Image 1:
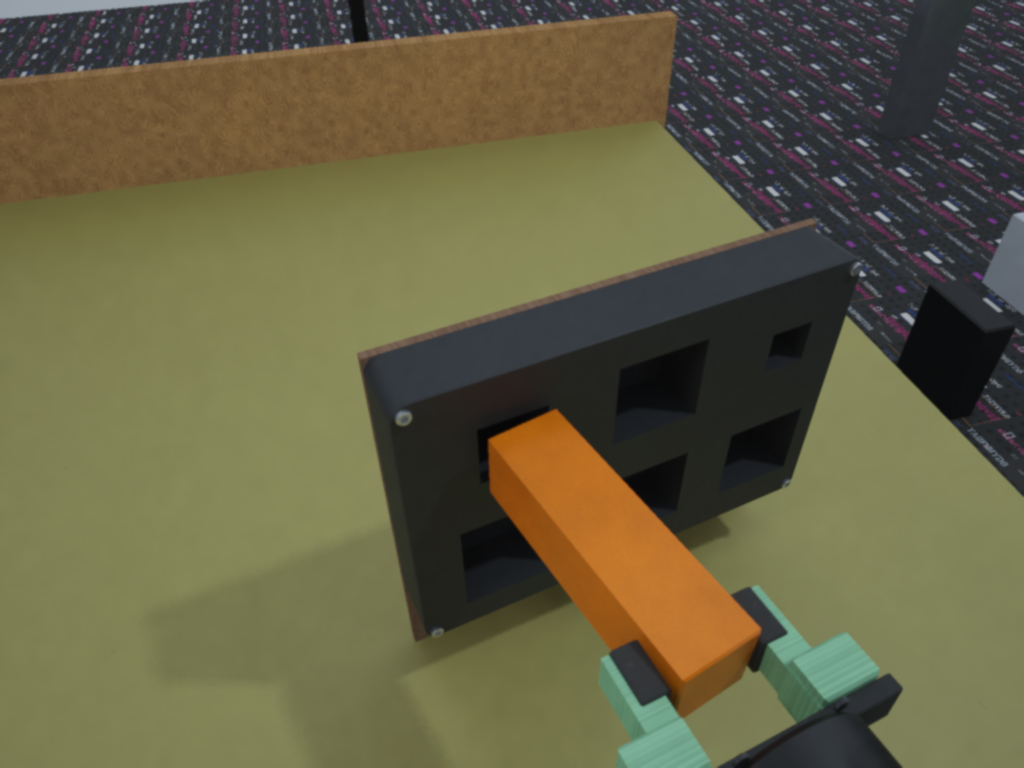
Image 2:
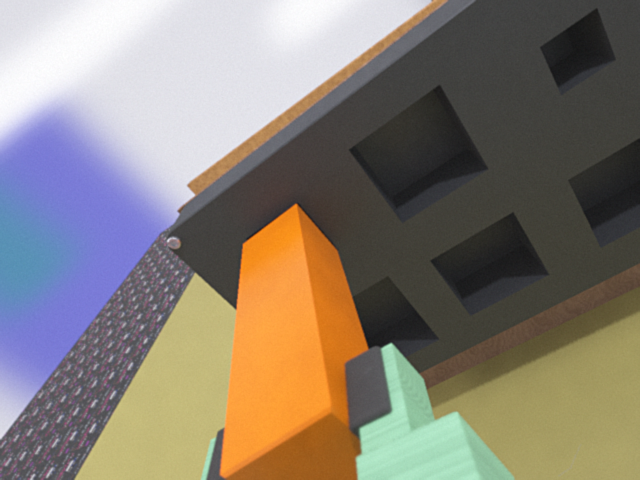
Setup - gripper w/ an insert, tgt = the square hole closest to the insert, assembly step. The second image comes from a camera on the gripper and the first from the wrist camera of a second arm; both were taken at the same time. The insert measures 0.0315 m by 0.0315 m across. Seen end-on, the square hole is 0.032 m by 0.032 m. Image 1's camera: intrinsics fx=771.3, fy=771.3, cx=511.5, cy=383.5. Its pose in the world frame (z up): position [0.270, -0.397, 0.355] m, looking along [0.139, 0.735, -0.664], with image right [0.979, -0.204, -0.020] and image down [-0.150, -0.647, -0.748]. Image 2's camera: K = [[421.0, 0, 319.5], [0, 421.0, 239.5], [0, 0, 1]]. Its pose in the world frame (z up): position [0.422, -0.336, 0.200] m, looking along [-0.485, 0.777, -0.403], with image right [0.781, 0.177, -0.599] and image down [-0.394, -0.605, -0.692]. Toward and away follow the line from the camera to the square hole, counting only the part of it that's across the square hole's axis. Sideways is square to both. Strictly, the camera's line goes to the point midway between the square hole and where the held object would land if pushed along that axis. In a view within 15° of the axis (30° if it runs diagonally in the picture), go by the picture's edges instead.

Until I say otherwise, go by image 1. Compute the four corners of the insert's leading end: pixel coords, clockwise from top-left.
x=489, y=439, x=553, y=410, x=551, y=459, x=490, y=488
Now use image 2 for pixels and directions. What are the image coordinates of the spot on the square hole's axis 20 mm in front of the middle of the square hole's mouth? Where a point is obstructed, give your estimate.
x=290, y=267
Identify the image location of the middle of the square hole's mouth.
x=292, y=244
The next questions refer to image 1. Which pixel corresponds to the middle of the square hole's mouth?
x=514, y=445
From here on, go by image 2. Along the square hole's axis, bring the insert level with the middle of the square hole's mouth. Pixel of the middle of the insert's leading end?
x=291, y=240
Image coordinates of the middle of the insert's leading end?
x=290, y=246
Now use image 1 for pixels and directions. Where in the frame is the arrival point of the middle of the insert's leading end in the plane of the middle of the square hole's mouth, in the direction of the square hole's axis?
x=516, y=441
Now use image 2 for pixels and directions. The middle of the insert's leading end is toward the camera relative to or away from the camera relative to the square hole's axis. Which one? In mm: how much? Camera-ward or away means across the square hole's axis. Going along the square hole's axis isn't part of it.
Toward, 1.9 mm
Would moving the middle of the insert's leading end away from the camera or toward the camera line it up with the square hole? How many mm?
Away, 1.9 mm
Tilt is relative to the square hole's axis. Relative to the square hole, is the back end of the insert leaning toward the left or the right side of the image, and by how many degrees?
Toward the right side, 6 degrees
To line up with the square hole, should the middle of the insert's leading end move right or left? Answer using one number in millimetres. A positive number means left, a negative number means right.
-0.7
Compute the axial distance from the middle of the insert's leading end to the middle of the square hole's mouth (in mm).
5.4 mm
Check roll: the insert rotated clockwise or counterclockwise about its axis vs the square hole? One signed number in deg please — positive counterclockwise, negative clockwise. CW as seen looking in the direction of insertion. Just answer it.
0
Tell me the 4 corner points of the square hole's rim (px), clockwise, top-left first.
x=245, y=239, x=297, y=202, x=338, y=249, x=287, y=282
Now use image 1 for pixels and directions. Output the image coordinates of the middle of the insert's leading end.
x=521, y=449
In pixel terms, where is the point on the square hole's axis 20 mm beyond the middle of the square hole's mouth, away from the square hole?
x=536, y=477
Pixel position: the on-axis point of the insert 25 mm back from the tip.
x=556, y=490
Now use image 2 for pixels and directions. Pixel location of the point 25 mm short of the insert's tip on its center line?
x=294, y=274
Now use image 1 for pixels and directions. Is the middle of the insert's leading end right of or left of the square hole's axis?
Right
